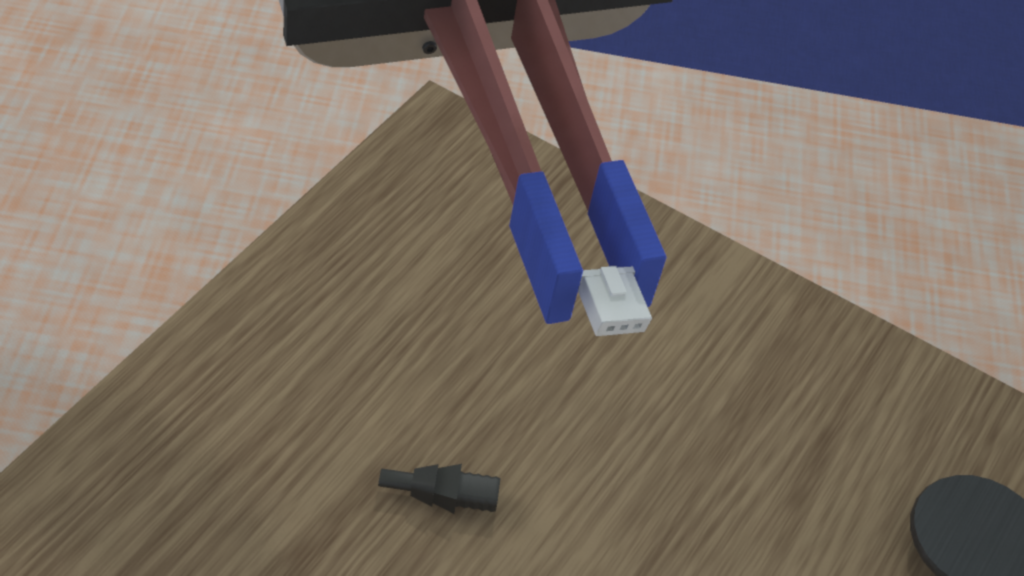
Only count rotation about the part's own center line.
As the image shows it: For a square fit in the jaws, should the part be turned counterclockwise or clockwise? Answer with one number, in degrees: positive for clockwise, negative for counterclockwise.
-7.7
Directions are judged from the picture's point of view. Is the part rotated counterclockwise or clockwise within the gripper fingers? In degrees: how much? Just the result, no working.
clockwise, 7.7 degrees
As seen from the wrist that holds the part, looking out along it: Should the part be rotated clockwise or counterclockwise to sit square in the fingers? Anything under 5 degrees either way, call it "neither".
clockwise
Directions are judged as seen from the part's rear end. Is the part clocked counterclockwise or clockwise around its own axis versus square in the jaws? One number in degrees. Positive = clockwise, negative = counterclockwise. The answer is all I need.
-7.7
